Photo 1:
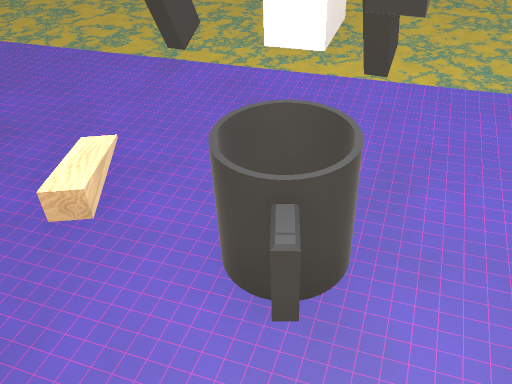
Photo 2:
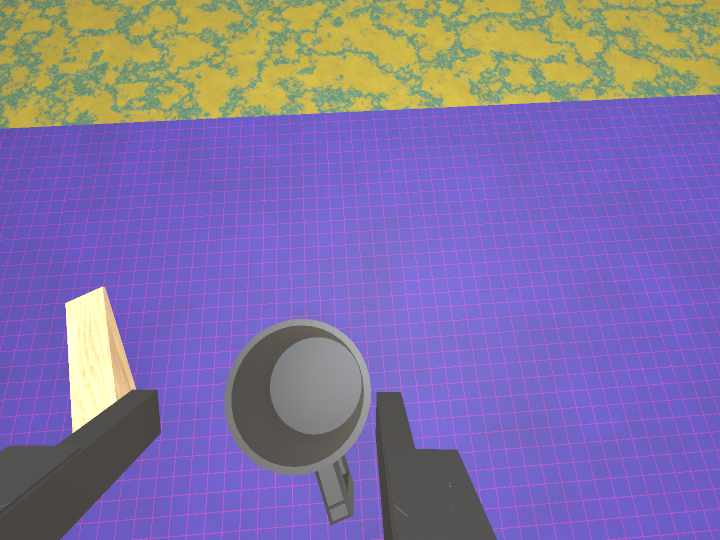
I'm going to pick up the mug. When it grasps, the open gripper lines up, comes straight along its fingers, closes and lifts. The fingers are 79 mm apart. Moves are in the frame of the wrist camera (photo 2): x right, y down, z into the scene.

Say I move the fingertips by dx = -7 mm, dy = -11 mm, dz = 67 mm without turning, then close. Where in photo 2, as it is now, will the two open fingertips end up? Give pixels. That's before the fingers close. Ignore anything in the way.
(220, 340) and (357, 342)

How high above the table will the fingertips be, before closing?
61 mm

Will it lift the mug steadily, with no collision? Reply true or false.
false
